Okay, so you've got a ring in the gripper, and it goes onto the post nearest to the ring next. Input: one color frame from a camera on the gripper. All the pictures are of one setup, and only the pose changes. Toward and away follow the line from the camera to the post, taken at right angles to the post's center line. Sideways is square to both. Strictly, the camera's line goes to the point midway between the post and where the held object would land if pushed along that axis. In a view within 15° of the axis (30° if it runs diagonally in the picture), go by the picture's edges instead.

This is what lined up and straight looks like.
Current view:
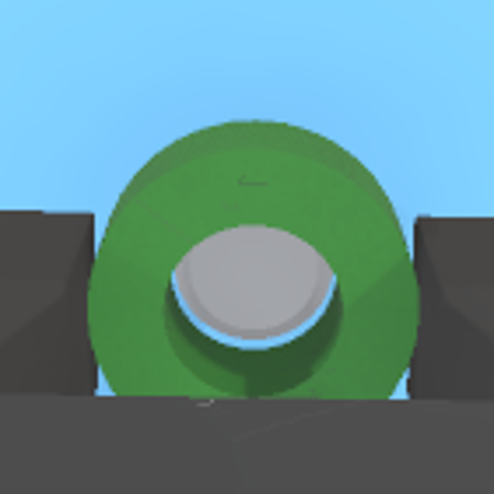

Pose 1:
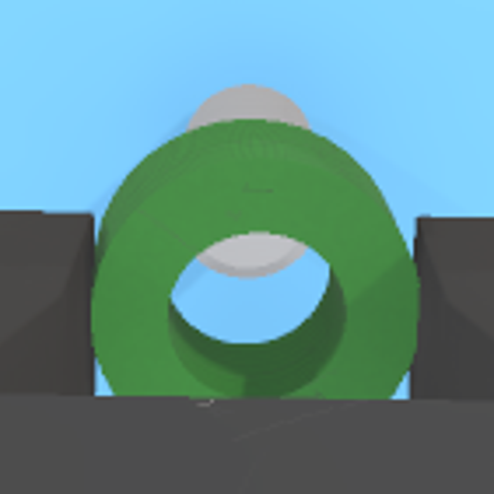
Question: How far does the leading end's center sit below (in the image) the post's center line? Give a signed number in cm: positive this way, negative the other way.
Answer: 0.27

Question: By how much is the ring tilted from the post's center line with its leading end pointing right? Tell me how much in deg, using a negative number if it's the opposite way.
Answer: -4.2

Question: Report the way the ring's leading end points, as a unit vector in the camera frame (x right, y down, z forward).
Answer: [-0.07, -0.38, 0.92]

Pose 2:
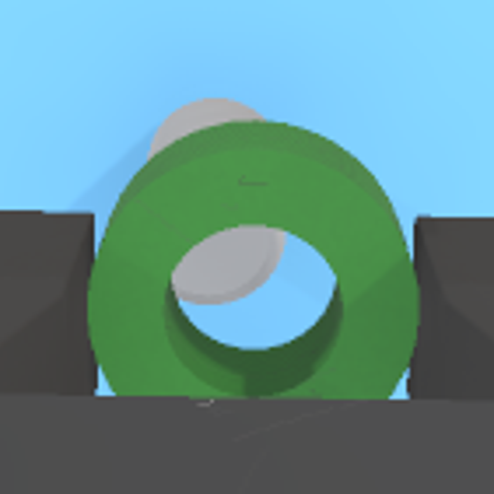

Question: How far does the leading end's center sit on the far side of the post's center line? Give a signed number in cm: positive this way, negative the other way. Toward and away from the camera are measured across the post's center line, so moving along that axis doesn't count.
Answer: 0.18

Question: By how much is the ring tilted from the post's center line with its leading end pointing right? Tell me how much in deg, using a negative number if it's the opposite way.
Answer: 0.0

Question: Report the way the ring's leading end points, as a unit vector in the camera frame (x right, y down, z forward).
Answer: [0.00, -0.32, 0.95]

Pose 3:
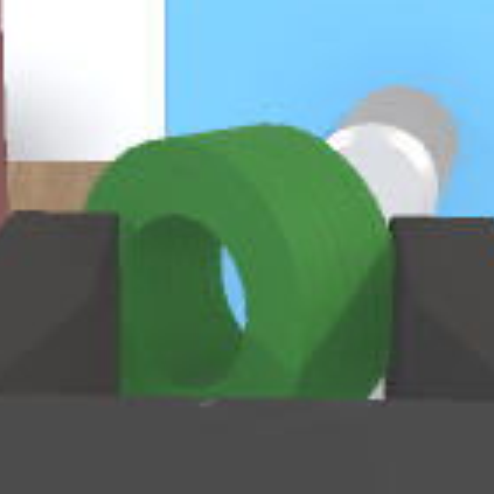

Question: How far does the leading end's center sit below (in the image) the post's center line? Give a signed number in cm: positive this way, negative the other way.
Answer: -0.01

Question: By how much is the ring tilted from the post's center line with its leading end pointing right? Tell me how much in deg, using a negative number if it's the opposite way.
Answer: 31.4

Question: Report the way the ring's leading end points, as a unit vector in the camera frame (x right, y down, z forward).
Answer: [0.68, -0.19, 0.71]

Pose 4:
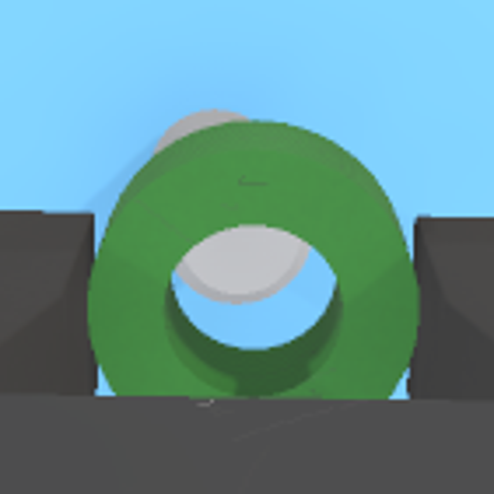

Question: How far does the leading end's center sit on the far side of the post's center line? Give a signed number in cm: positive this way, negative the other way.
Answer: 0.02

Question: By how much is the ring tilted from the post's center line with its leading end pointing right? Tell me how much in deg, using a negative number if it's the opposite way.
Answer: 6.3

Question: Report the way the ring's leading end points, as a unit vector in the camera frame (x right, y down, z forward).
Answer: [0.00, -0.32, 0.95]

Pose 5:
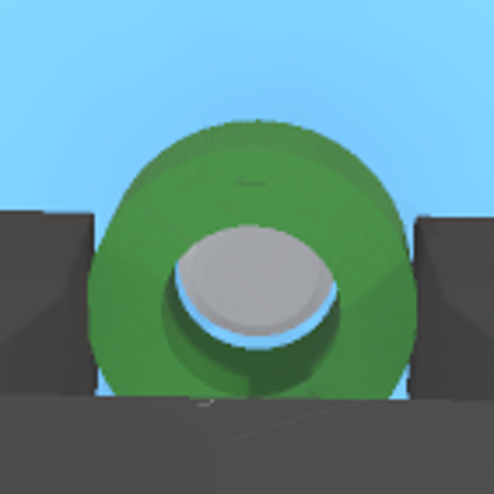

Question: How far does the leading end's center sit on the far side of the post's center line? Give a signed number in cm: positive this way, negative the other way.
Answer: -0.01

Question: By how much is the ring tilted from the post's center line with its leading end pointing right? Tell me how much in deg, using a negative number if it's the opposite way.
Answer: 0.0

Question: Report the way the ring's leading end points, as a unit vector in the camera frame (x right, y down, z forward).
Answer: [0.04, -0.32, 0.95]

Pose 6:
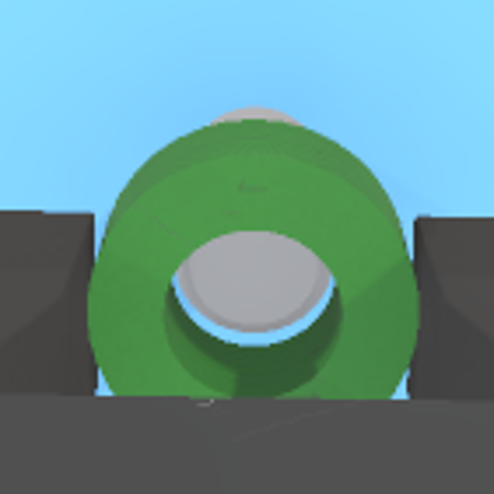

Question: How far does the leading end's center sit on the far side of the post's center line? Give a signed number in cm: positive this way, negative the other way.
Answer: 0.00

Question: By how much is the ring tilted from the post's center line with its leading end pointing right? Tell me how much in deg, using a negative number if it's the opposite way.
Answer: 0.0

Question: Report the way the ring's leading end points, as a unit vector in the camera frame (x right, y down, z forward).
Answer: [0.00, -0.36, 0.93]

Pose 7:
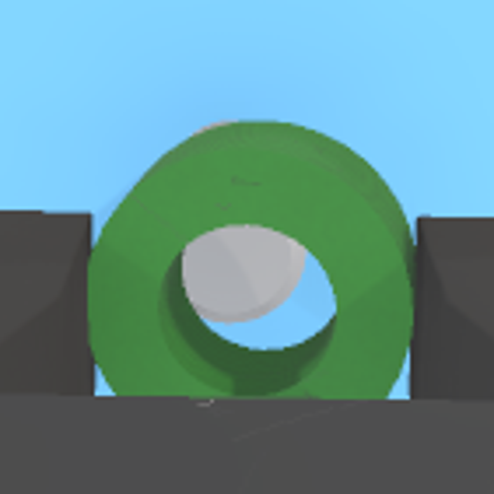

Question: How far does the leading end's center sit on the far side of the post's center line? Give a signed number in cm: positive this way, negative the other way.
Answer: -0.03

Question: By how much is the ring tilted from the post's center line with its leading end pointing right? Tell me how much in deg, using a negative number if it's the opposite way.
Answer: 6.7

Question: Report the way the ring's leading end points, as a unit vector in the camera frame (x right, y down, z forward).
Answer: [0.12, -0.31, 0.94]
